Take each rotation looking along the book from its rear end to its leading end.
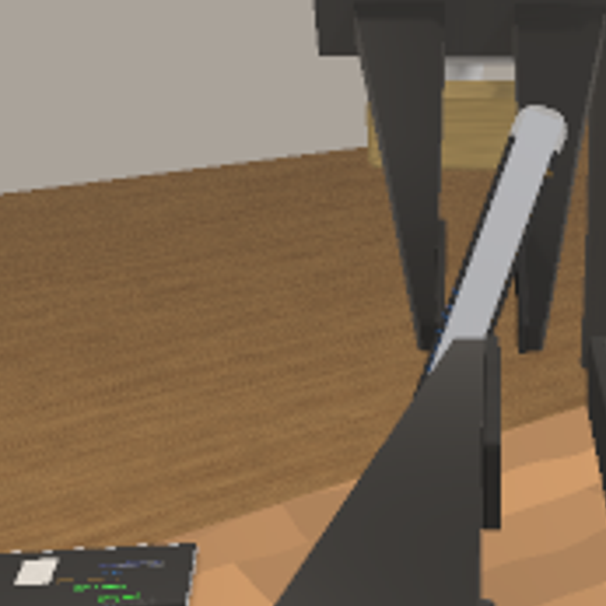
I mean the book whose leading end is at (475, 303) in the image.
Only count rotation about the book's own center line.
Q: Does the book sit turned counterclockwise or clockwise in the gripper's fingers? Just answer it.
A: Counterclockwise
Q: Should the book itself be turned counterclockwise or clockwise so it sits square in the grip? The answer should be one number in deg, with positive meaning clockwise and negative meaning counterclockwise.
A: 20
